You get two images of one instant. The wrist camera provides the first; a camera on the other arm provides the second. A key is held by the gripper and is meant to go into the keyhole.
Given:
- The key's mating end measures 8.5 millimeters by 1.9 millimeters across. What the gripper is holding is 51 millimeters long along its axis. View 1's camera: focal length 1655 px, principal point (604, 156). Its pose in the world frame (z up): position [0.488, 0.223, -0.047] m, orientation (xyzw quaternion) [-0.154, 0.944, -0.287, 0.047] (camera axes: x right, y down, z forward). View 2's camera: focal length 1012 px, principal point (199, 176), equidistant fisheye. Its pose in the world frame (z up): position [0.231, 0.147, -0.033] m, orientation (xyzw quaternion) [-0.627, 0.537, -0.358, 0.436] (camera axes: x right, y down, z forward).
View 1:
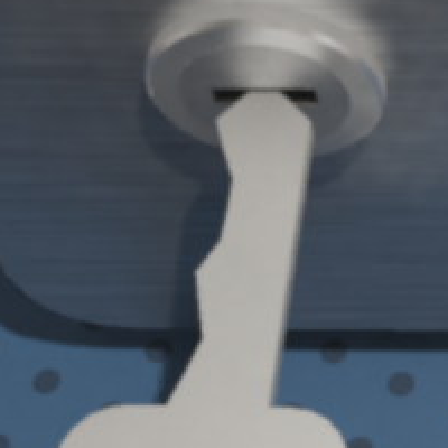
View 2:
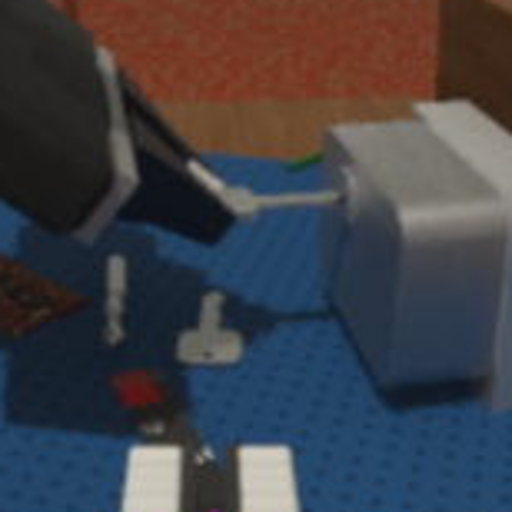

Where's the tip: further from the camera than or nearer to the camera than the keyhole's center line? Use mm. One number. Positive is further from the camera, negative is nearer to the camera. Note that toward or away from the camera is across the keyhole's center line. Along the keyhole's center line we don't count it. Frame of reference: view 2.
0
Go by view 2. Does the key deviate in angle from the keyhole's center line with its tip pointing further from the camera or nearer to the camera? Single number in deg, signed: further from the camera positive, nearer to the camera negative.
-0.6
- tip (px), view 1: (266, 98)
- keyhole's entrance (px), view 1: (265, 96)
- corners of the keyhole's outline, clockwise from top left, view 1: (210, 87), (315, 88), (319, 104), (215, 103)
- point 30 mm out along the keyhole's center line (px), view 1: (215, 419)
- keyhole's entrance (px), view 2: (341, 196)
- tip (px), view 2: (341, 196)
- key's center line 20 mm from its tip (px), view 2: (282, 200)
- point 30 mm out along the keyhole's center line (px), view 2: (253, 202)
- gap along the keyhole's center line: 0 mm
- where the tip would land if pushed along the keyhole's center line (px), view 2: (341, 196)
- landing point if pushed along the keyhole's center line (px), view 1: (266, 96)
